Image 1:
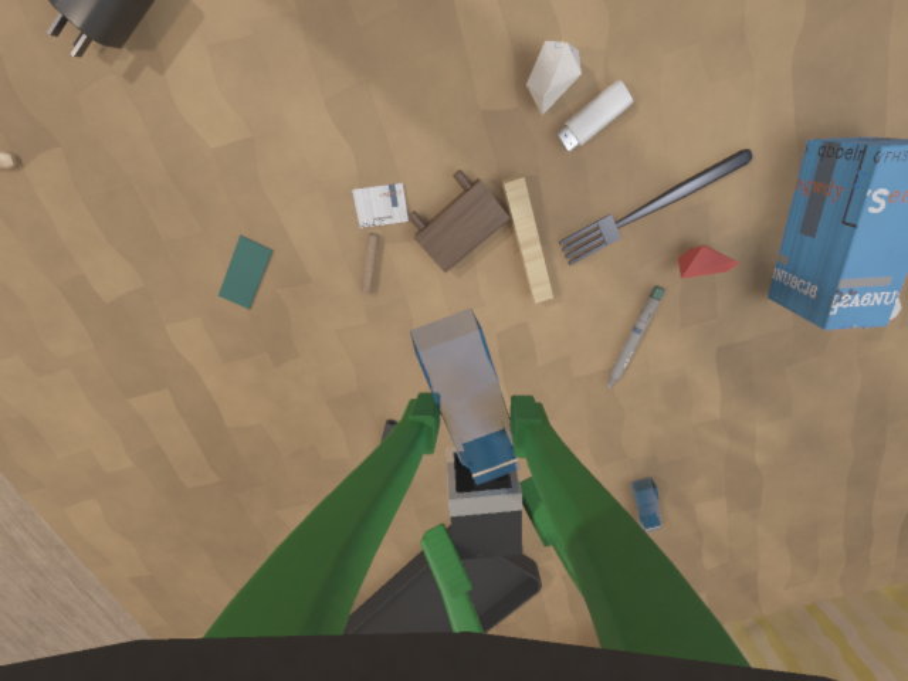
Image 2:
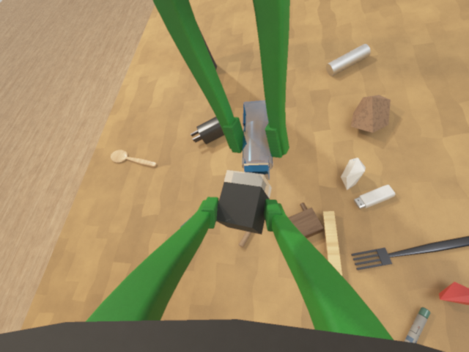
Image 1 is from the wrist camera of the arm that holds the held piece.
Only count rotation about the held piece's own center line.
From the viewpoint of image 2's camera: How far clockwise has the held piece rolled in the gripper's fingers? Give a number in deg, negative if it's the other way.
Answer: +14.3
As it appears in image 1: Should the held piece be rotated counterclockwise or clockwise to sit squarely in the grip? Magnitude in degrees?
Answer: 14.3° clockwise
